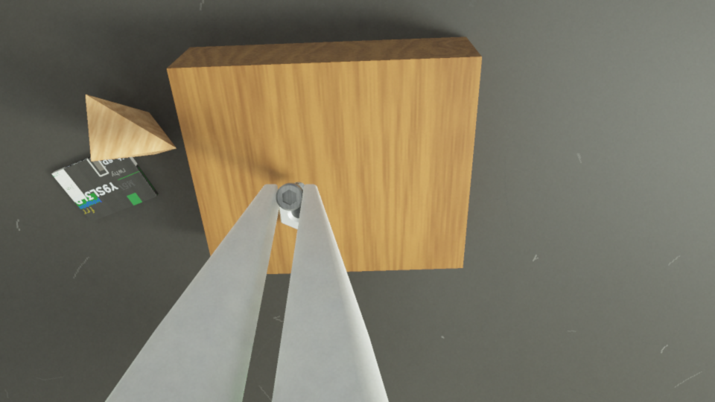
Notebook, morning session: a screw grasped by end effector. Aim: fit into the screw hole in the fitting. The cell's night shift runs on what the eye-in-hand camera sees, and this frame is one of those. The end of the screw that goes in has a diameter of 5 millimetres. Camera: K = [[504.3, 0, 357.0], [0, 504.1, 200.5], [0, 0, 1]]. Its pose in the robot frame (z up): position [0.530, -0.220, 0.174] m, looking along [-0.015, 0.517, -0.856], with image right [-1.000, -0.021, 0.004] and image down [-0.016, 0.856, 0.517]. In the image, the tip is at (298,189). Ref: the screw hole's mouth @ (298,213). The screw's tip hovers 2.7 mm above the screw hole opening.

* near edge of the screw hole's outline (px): (300,206)
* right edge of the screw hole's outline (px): (306,214)
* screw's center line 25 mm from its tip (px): (290,196)
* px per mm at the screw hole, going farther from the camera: 2.4
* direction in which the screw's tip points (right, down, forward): [-0.02, -0.11, 0.99]
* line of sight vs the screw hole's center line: 33°
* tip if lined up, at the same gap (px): (298,217)
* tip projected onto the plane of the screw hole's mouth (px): (299,185)
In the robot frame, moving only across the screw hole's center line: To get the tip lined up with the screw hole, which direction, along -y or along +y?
+y
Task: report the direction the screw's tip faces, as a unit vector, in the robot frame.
[0.01, 0.42, -0.91]
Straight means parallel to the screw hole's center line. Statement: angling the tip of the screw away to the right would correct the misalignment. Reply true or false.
false
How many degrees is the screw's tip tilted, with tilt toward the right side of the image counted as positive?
4°
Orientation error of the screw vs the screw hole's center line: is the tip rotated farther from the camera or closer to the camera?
farther
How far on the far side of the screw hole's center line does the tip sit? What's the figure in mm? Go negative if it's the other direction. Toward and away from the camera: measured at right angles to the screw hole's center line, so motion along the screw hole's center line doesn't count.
-11.1
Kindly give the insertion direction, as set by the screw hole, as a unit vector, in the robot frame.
[0.00, 0.00, -1.00]
